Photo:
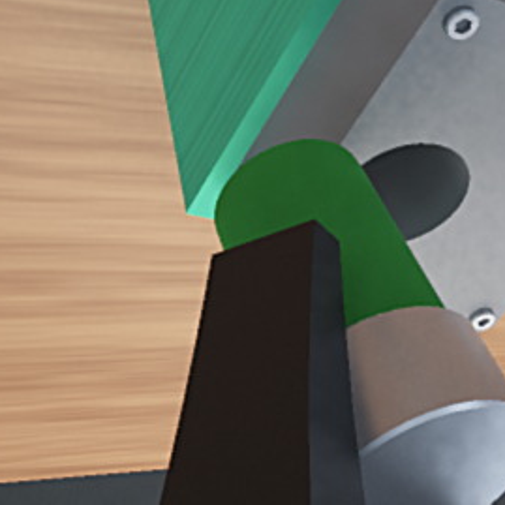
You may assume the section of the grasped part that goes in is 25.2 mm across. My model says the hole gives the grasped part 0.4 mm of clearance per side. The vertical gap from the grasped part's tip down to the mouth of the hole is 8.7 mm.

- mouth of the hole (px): (403, 196)
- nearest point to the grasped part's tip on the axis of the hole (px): (419, 232)
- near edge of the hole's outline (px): (388, 150)
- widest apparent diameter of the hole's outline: 142 px
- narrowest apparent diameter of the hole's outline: 92 px
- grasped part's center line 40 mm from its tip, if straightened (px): (361, 432)
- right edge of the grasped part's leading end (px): (360, 167)
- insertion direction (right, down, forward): [-0.24, -0.59, 0.77]
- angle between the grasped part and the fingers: 21°
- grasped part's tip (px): (290, 201)
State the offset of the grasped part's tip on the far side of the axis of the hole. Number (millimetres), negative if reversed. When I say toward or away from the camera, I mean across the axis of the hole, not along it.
-19.4
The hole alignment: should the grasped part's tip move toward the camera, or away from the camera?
away
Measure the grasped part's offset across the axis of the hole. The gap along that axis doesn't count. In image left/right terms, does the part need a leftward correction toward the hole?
No
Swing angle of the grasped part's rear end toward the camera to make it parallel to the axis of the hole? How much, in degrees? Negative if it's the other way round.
0
